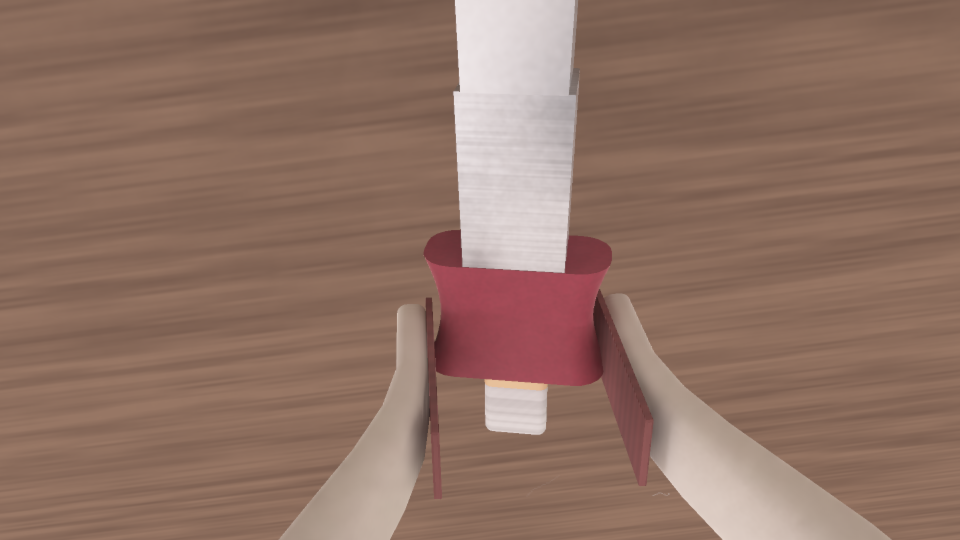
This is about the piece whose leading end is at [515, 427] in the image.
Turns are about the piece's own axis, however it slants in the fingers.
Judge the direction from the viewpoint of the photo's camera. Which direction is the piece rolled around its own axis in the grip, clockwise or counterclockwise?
clockwise
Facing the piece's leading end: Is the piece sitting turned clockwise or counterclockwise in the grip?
counterclockwise
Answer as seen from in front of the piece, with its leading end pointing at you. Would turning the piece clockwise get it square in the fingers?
yes
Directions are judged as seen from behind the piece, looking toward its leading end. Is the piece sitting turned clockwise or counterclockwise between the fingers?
clockwise
